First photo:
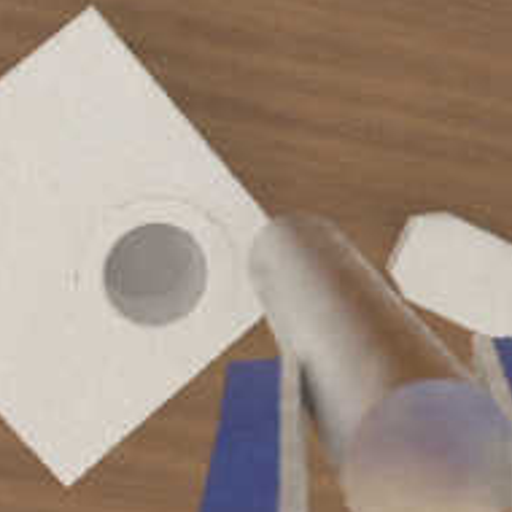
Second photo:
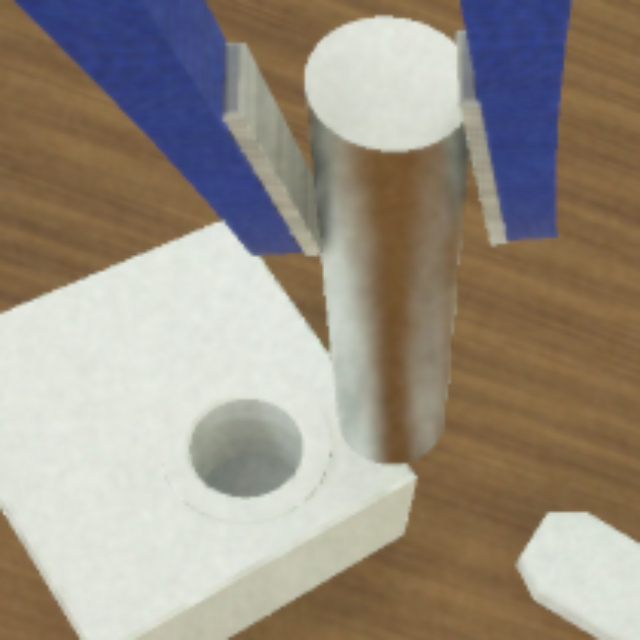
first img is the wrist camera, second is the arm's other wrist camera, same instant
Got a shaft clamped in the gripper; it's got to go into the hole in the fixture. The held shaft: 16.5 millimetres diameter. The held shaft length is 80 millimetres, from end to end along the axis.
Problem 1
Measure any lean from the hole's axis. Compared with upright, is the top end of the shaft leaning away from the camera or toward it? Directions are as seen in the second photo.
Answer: toward
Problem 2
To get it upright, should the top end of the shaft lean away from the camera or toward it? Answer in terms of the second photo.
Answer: away
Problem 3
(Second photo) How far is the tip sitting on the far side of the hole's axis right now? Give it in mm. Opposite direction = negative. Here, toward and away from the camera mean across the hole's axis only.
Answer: 1
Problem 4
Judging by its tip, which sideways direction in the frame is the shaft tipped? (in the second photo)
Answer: Right
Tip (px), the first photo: (298,262)
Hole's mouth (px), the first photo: (156,275)
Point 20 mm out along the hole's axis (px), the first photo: (170,301)
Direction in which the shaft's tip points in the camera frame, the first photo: [-0.15, -0.10, 0.98]
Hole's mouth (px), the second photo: (247,445)
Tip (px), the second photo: (392,415)
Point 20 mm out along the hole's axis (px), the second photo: (243,386)
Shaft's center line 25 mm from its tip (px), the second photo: (391,341)
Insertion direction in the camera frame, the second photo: [-0.25, 0.46, 0.85]
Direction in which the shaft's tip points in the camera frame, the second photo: [-0.18, 0.43, 0.89]
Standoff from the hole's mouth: 11 mm
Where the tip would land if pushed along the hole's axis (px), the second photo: (387,444)
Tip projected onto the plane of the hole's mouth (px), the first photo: (284,251)
